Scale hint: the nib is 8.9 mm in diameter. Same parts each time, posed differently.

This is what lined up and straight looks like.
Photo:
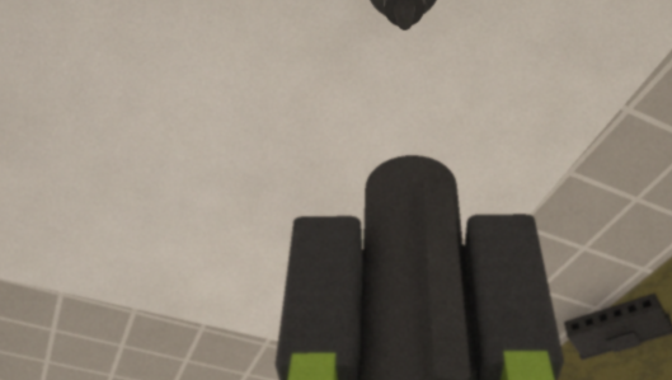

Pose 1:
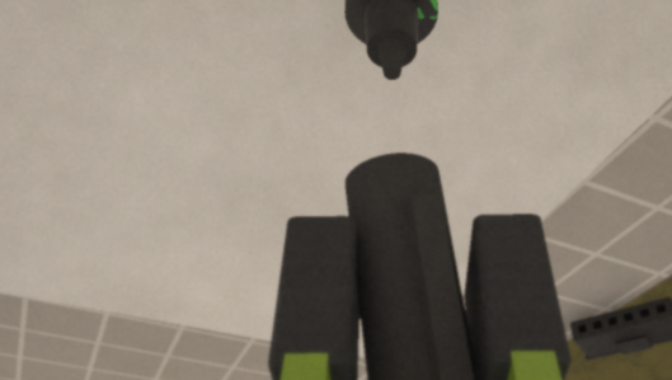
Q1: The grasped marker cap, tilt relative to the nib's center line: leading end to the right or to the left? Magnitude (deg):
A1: left, 7°
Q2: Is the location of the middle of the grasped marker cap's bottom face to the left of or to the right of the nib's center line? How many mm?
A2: left, 0.2 mm
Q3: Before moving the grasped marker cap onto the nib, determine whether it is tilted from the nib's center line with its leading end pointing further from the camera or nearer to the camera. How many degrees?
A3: nearer, 10°
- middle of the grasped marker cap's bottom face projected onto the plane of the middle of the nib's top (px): (391, 96)

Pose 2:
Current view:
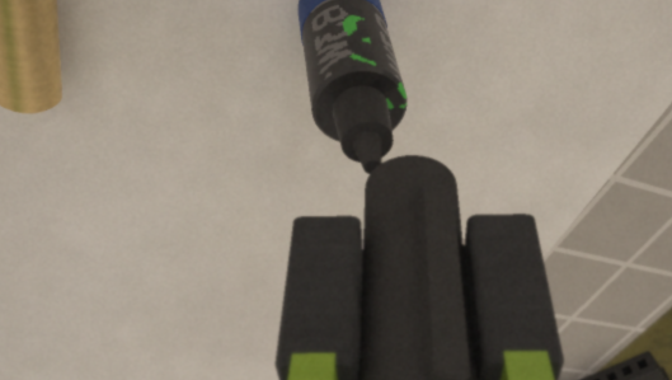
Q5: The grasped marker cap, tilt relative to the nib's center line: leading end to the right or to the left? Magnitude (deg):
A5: right, 9°
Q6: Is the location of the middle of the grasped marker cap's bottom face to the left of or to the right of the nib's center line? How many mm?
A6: right, 4.8 mm
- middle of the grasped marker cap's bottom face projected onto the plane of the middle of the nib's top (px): (408, 179)

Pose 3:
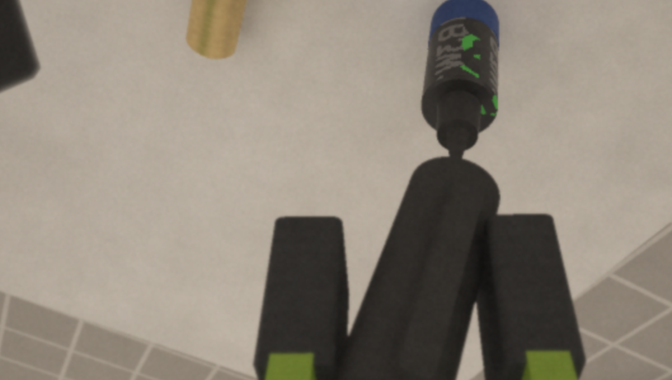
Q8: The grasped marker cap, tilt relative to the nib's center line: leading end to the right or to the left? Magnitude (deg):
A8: right, 10°
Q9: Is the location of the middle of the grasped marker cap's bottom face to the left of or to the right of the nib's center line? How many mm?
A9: right, 0.2 mm
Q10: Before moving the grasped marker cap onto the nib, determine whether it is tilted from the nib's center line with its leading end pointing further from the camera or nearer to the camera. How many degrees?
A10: further, 1°
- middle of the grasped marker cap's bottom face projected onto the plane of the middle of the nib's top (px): (460, 96)

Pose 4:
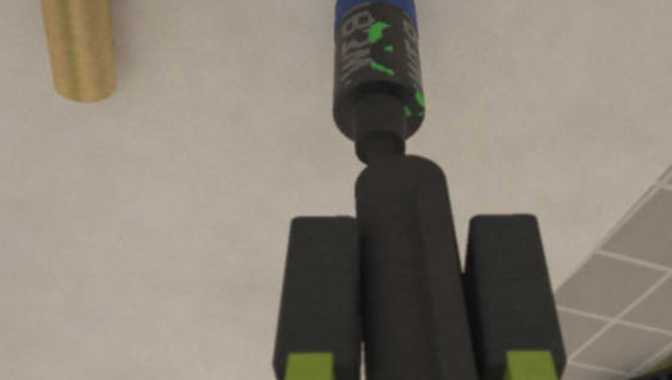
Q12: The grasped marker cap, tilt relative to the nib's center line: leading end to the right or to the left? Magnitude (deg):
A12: left, 2°
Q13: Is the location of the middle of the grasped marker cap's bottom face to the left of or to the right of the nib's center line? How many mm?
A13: right, 2.8 mm
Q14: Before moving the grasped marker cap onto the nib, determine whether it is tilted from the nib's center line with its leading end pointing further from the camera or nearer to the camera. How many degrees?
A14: nearer, 2°
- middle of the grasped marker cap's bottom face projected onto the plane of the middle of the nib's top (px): (399, 168)

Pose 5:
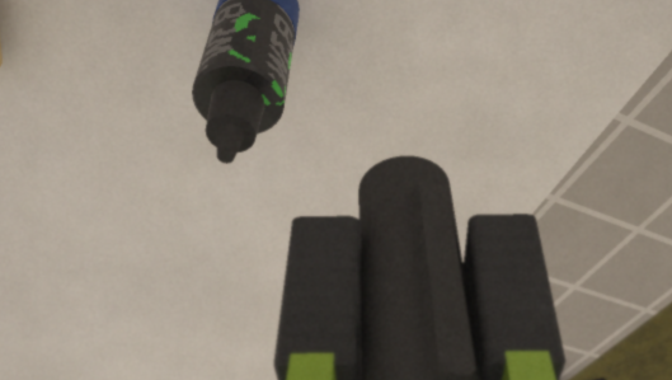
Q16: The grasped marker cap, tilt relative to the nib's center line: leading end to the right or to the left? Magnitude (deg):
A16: left, 2°
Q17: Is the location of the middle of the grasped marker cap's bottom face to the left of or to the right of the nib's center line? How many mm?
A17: right, 27.2 mm
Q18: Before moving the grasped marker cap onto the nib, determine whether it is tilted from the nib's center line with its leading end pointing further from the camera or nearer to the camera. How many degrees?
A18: further, 1°
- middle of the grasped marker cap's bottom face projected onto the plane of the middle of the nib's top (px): (402, 156)

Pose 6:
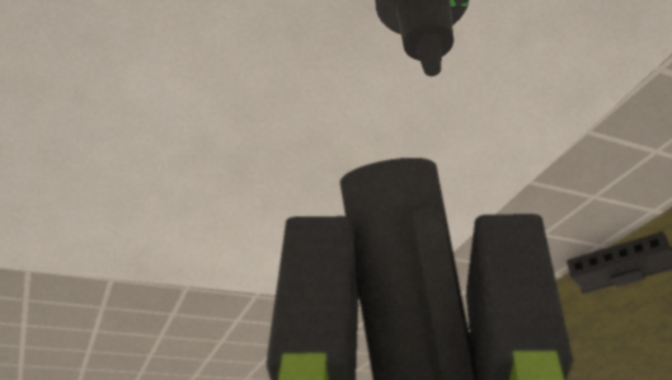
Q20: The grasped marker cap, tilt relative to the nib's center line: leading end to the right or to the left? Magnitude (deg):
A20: left, 4°
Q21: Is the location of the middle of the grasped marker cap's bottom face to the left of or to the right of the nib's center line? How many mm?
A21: left, 8.2 mm
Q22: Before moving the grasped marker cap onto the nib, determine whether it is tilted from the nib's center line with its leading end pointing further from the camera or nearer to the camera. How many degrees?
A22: nearer, 19°
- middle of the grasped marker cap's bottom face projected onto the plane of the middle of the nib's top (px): (378, 73)

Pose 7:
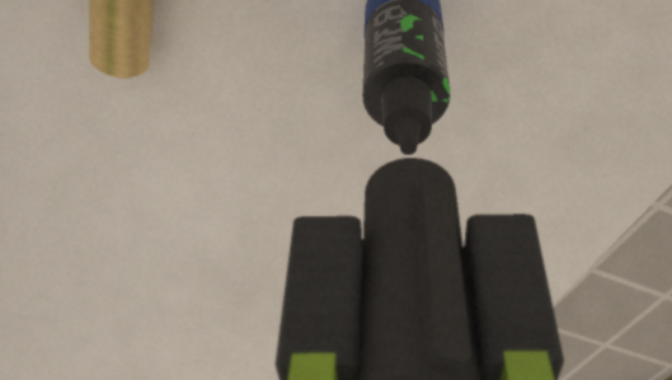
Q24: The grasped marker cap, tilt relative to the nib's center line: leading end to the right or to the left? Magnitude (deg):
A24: 0°
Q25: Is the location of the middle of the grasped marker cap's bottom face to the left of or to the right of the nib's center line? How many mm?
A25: 0.0 mm
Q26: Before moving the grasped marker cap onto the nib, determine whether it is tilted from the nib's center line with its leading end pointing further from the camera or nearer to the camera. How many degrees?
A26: further, 3°
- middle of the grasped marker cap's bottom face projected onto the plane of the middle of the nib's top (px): (408, 151)
